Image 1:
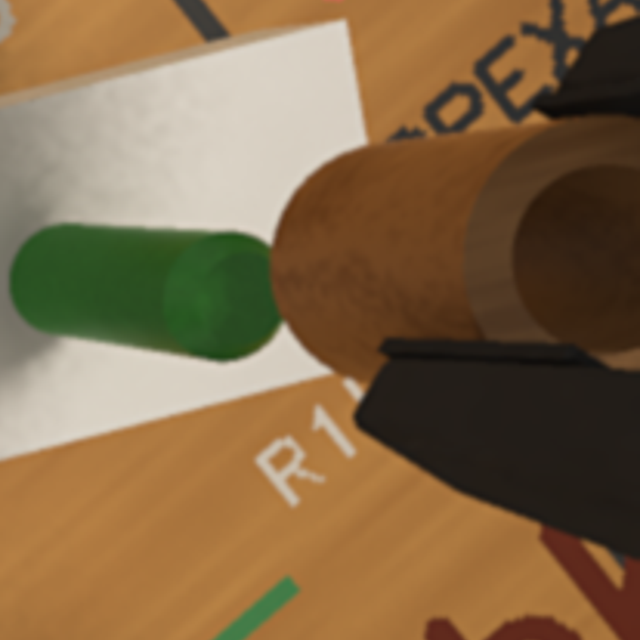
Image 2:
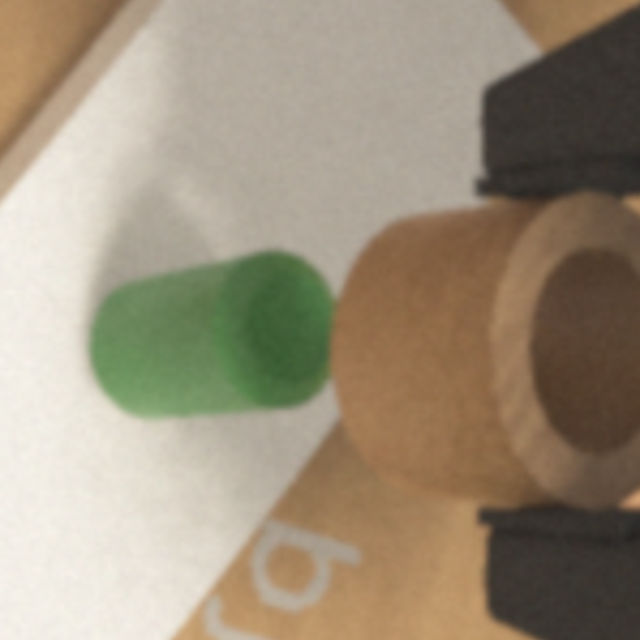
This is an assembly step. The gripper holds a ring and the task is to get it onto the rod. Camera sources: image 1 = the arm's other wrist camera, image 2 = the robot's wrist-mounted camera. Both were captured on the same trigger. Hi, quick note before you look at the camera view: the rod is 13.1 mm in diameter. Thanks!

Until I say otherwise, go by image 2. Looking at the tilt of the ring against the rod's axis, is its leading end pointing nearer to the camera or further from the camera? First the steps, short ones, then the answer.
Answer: If it were straight, the ring would be seen about 36° from end-on
It's seen about 40° from end-on
Its back end leans 40 - 36 = 4° further from the camera, so its leading end points nearer to the camera
Final answer: Nearer
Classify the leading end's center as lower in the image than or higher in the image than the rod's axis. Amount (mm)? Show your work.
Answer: Leading end at (432, 355), rod at (291, 327)
Gap along the axis ≈ 16.5 mm
Pushed straight on, it lands at (322, 368)
Its miss has a component of 44.0 px toward the bottom of the picture
Scale that way ≈ 12.39 px/mm
Offset = 44.0 / 12.39 = 3.6 mm
Final answer: 3.6 mm lower
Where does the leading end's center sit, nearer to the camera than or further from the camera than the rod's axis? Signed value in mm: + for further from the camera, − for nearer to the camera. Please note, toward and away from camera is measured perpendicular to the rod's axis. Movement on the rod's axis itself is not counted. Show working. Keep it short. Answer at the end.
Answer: Image 2: leading end at (432, 355), rod at (291, 327)
Image 1: leading end at (389, 264), rod at (243, 298)
Let g be the gap along the axis, d the offset away from image 2's camera, and s the offset downward in image 2
s ≈ 3.6 mm
In image 2 it looks 10.9 mm out along the axis: 0.53 g + 0.85 d - 0.02 s = 10.9
In image 1 it looks 9.6 mm out along the axis: 0.64 g - 0.72 d + 0.26 s = 9.6
Solving: g = 16.5 mm, d = 2.6 mm
Final answer: +2.6
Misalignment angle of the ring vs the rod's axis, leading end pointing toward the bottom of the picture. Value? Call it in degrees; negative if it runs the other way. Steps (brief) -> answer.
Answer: Leading end at (432, 355)
10 mm back along its center line: (518, 353)
If it were straight, that would be at (509, 346)
The difference has a component of 8.0 px toward the bottom of the picture
At about 14.37 px/mm, that's 8.0 / 14.37 = 0.6 mm
Its back end leans asin(0.6 / 10) = 3° that way, so its leading end points toward the top of the picture
Final answer: -3
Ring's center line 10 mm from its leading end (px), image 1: (497, 261)
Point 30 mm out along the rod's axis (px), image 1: (552, 331)
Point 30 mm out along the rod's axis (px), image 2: (504, 294)
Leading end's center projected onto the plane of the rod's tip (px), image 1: (238, 254)
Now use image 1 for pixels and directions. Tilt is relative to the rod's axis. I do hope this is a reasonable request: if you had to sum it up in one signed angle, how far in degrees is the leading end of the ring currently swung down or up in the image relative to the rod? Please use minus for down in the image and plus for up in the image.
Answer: -5°
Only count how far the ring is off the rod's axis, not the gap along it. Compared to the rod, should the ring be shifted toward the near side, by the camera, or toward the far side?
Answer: Toward the far side, 1.2 mm.
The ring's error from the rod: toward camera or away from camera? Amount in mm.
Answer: Toward camera, 1.2 mm.
